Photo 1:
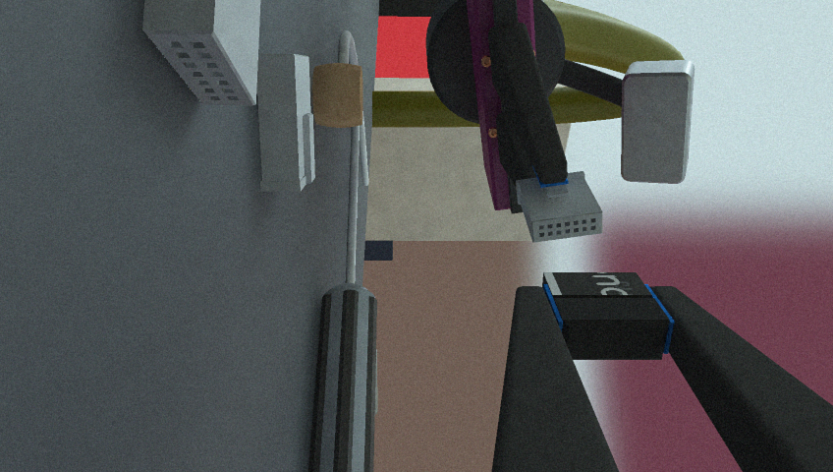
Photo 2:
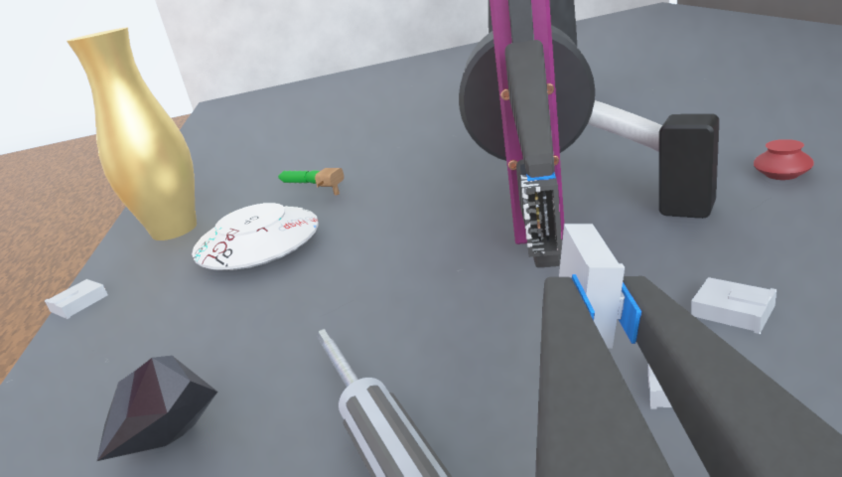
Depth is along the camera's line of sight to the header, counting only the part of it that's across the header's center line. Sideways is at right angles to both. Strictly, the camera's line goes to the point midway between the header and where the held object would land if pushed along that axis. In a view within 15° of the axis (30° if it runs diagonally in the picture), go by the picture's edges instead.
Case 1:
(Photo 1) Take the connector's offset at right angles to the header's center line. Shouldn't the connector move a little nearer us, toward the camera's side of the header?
No
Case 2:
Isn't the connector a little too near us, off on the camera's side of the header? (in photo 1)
Yes
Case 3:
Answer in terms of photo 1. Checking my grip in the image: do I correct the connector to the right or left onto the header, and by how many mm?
Left, 3.4 mm
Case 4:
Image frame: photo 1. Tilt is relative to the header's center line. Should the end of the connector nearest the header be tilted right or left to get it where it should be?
right
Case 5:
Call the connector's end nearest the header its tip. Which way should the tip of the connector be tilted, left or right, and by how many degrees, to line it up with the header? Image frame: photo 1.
Right, 3 degrees
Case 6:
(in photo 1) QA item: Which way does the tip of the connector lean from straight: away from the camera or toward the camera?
The tip leans 7° away from the camera.
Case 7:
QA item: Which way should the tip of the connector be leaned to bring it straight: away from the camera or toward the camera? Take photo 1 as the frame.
The tip should be leaned 7° toward the camera.
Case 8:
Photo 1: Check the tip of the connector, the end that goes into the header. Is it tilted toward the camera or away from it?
Away from it
